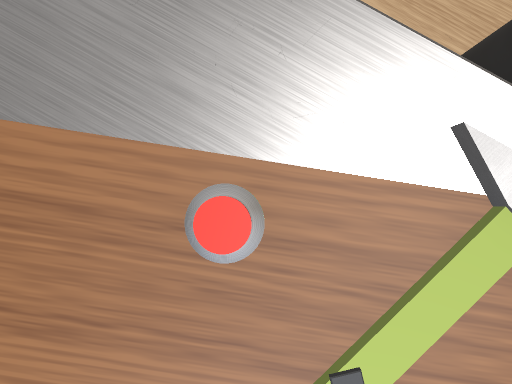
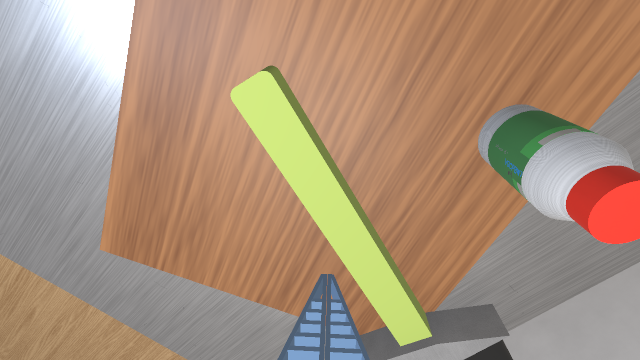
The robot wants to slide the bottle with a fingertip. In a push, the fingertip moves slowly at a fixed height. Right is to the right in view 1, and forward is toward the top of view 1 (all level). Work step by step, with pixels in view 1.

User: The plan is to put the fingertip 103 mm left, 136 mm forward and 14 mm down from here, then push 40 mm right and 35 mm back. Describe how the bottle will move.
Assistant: Center of mass: (226, 222)
Path: (138, 151) to (220, 222)
The push is 79 mm up, and the edge of the base is 21 mm past the center of mass.
Tipping takes table friction over about 0.3, and most tables have more.
Answer: It starts to tip over.
